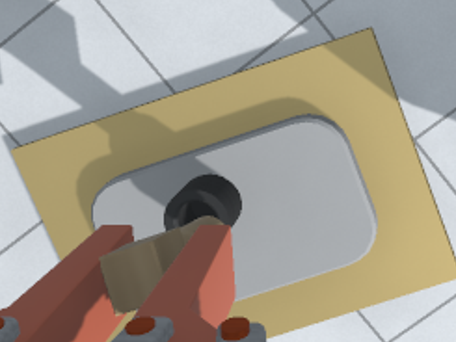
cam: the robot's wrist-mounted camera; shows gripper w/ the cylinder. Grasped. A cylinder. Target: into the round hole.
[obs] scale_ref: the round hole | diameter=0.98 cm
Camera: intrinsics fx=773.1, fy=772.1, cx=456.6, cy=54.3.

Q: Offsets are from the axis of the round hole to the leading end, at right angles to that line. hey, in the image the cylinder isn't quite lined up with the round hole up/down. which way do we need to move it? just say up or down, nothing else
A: up
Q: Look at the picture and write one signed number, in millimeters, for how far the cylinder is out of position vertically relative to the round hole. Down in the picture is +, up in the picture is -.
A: +1 mm
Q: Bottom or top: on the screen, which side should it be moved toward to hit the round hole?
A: top
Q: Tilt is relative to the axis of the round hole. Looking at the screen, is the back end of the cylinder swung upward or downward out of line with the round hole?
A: upward
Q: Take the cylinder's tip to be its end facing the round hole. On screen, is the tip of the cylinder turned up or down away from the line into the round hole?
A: down
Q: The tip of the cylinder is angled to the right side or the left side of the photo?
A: It is angled to the right side.
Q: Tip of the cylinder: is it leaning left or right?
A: Right.
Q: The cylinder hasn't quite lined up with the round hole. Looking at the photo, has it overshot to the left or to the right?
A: It has overshot to the right.
